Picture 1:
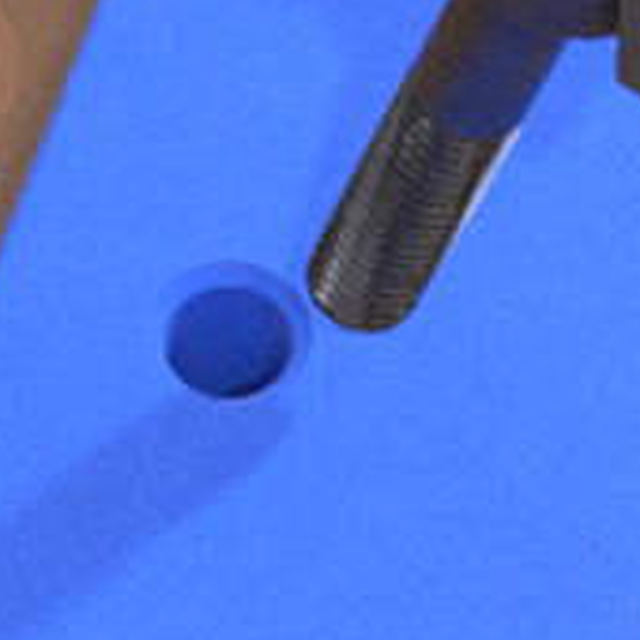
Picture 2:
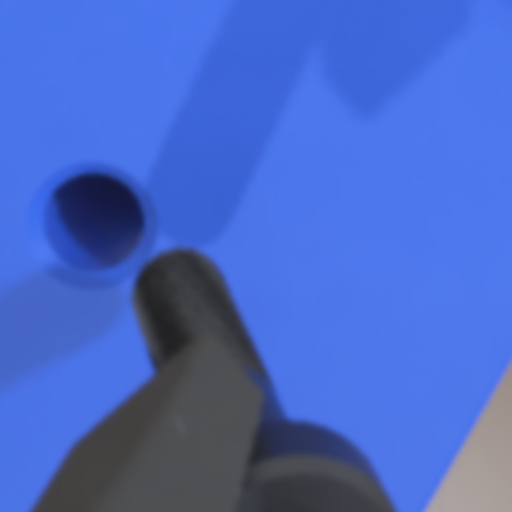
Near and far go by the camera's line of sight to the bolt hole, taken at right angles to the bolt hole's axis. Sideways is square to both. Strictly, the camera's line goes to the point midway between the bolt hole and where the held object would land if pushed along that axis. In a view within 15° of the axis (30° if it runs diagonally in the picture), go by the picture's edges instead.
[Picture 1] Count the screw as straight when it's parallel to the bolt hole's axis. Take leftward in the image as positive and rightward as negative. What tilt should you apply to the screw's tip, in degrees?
-15°
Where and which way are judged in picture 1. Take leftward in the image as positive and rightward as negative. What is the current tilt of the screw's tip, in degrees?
15°
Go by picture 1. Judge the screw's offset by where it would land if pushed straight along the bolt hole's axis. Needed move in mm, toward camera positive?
-0.9 mm
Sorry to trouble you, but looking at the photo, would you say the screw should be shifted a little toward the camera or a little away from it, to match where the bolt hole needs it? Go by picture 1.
away
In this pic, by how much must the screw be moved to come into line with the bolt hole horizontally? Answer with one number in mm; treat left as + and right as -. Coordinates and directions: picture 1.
+8.7 mm
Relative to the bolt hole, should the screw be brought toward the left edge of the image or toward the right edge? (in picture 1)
It should be brought toward the left edge.
